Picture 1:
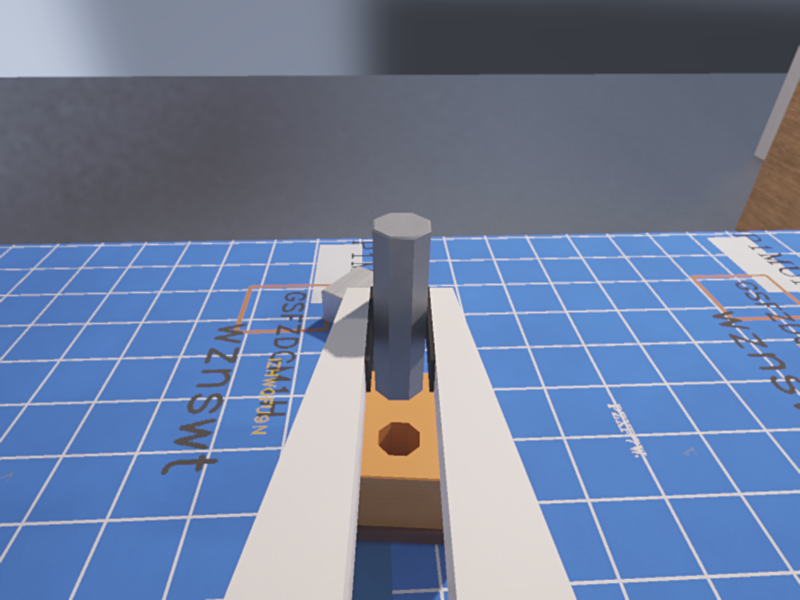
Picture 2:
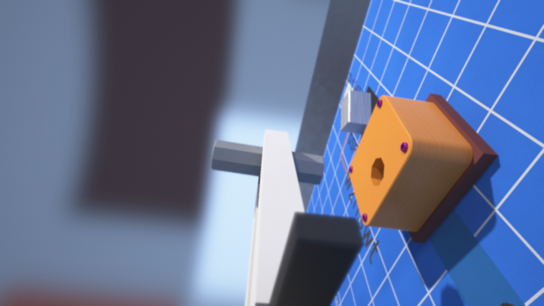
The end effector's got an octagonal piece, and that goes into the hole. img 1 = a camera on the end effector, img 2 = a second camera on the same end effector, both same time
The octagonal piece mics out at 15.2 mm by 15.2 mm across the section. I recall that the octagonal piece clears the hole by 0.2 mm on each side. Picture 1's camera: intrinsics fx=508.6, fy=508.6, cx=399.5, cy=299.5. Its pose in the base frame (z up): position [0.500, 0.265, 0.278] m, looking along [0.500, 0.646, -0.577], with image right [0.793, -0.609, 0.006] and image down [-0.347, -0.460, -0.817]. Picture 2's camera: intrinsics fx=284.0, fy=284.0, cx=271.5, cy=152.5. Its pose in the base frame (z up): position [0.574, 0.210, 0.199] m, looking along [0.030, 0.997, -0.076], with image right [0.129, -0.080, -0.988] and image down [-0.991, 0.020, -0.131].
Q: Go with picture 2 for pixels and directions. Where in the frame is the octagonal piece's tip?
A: (320, 171)
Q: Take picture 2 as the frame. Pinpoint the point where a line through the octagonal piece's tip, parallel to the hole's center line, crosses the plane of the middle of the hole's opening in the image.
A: (380, 178)
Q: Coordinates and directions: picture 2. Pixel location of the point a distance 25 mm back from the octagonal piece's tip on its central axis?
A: (274, 164)
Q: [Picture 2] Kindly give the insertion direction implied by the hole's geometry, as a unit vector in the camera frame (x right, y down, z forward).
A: [0.99, 0.13, 0.08]
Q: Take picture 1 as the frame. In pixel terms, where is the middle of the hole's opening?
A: (398, 438)
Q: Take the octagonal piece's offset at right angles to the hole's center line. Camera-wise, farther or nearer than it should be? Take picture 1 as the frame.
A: Nearer
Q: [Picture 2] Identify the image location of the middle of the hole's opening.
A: (377, 171)
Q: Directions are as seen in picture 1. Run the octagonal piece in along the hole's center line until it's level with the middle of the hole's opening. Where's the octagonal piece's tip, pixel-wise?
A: (398, 450)
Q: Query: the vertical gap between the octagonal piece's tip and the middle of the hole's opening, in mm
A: 33.2
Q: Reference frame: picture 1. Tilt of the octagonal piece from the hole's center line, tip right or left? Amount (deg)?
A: 1° left
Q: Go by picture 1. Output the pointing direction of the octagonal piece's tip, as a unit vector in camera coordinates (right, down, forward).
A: [-0.01, 0.83, 0.56]
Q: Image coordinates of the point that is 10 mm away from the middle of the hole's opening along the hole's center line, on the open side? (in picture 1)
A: (399, 420)
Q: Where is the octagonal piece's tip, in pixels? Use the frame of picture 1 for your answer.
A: (398, 384)
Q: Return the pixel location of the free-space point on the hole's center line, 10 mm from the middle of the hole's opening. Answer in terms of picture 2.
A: (359, 169)
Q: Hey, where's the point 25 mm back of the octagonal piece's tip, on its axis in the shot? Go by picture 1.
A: (399, 322)
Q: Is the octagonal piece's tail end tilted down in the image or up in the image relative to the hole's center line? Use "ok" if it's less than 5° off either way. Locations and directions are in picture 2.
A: ok
